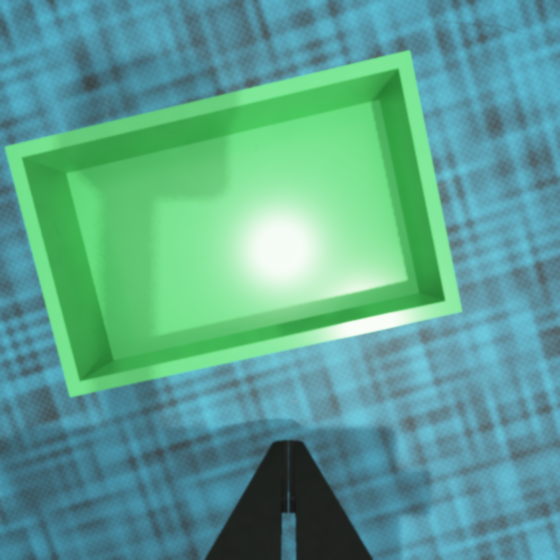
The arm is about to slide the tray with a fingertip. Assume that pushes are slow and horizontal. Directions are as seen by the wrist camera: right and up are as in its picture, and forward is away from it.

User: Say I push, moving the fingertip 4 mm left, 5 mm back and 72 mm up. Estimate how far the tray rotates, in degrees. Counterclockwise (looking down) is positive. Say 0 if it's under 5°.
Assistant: 12

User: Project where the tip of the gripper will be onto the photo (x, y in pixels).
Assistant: [275, 230]

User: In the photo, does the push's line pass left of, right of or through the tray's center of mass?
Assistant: Right of it

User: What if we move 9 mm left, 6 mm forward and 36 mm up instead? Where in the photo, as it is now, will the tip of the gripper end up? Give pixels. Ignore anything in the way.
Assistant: [261, 335]

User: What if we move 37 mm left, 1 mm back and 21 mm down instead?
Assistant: [178, 510]
